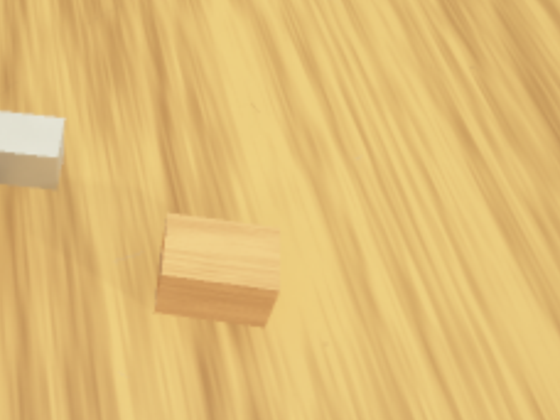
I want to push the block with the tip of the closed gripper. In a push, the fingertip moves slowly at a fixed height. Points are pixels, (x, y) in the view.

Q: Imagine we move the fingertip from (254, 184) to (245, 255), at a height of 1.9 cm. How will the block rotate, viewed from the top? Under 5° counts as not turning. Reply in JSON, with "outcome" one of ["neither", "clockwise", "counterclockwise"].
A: {"outcome": "clockwise"}
